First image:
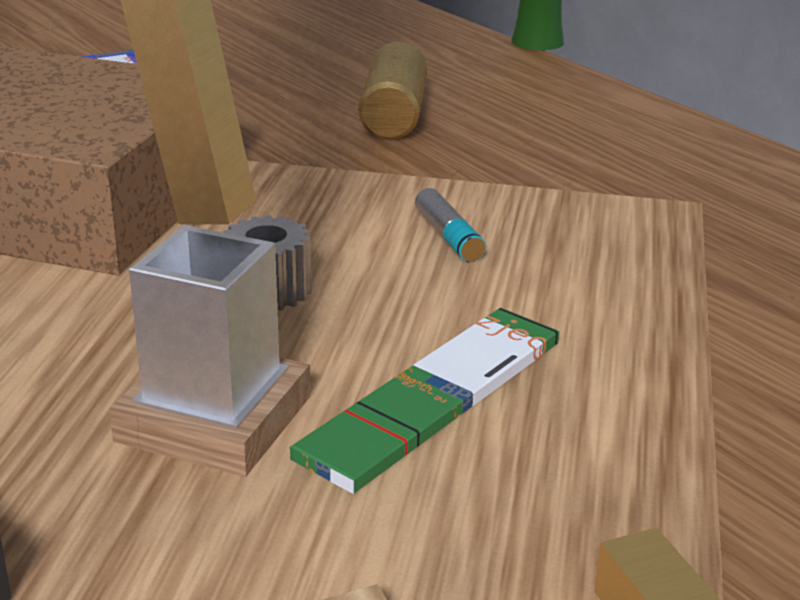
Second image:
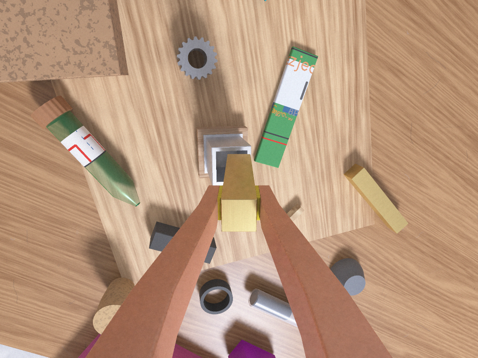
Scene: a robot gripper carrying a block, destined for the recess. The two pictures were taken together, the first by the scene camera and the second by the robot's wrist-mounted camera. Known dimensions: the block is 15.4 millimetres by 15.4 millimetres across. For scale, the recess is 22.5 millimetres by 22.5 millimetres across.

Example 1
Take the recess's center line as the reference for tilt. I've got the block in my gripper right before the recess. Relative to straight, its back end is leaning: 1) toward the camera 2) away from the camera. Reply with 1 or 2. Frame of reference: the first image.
2
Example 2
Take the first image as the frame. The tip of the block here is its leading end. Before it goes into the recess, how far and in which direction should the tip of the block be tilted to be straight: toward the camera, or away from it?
6° away from the camera
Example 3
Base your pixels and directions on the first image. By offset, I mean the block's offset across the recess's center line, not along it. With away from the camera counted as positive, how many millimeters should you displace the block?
-2 mm
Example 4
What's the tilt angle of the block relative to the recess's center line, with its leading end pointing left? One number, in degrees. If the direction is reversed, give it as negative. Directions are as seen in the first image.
-9
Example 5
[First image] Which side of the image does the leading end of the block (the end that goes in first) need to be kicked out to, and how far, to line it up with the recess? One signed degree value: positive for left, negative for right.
9°
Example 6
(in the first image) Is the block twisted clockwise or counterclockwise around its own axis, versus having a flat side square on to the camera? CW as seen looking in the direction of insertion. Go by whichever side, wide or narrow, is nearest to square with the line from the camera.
Clockwise
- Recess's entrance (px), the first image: (203, 254)
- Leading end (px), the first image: (218, 213)
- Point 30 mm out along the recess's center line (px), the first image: (196, 150)
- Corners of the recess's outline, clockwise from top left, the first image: (144, 265), (187, 230), (260, 244), (220, 281)
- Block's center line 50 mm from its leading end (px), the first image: (172, 27)
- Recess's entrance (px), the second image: (231, 166)
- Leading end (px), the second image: (239, 164)
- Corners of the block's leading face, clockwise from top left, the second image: (227, 154), (250, 154), (250, 175), (227, 175)
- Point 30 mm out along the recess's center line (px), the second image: (239, 178)
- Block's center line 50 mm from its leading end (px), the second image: (239, 189)
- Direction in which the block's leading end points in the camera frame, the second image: [0.00, -0.30, 0.95]
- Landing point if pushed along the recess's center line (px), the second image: (235, 160)
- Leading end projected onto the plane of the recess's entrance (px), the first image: (220, 250)
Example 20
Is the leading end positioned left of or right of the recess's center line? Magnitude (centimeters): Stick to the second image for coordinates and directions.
Right, 0.3 cm
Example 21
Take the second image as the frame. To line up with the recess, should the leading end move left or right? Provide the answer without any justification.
Left
